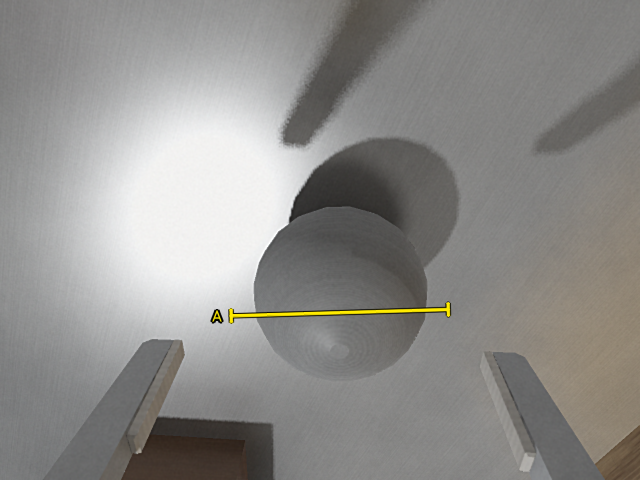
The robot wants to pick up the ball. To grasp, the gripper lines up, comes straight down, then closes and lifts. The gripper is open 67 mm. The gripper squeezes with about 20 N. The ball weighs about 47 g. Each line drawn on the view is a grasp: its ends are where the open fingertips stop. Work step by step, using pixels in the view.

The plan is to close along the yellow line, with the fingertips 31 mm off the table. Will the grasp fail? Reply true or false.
Open fingertips: [231, 315] and [448, 309]
Way in: clear.
The fingers overlap it by 22 mm from their tips.
Width at the pads: 51 mm
Once gripped, the pads press on it about 10° from head-on.
Weight: about 47 g
Center of mass: [339, 291], 5 mm horizontally from the middle of where it's gripped
The pads can hold that.
Answer: false
